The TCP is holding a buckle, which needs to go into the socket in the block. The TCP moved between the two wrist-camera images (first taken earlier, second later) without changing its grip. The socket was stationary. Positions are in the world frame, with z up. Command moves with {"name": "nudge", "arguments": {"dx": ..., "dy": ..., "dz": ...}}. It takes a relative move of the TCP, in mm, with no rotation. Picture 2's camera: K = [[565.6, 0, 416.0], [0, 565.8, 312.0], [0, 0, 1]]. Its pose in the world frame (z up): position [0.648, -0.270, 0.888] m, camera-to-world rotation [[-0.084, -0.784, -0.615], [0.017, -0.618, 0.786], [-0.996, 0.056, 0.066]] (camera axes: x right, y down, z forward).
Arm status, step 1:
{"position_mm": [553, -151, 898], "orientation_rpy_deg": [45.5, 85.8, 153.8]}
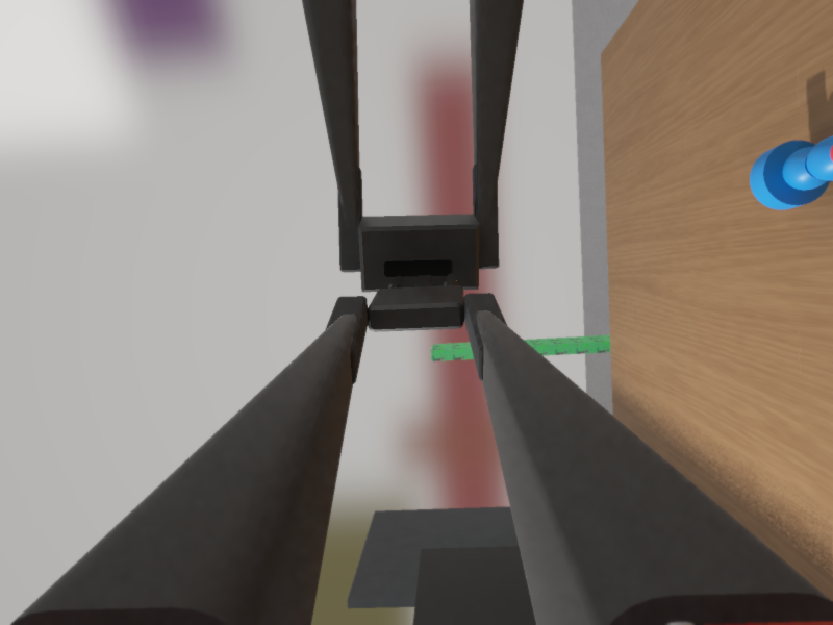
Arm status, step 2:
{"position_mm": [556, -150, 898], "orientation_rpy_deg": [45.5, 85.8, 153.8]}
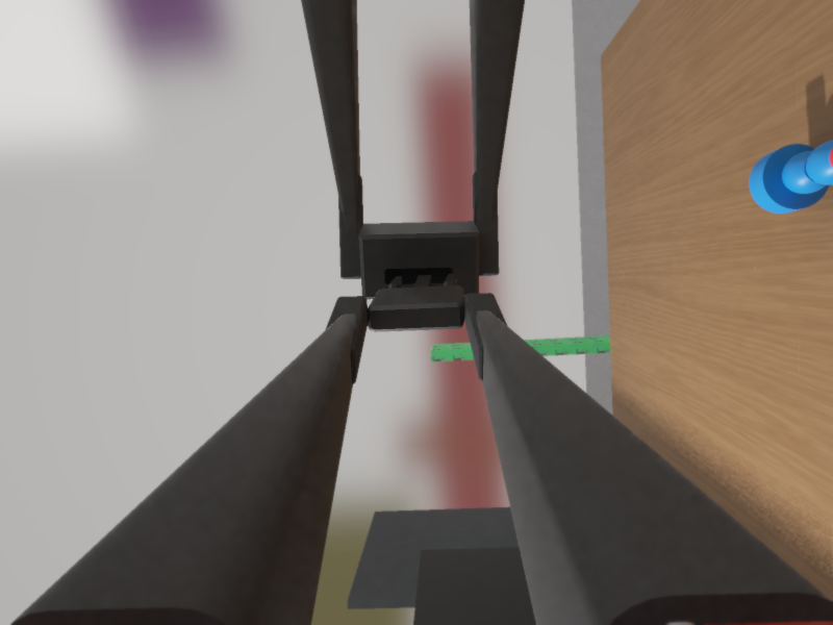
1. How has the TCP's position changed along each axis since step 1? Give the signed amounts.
[3, 1, 0]
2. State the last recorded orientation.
[45.5, 85.8, 153.8]
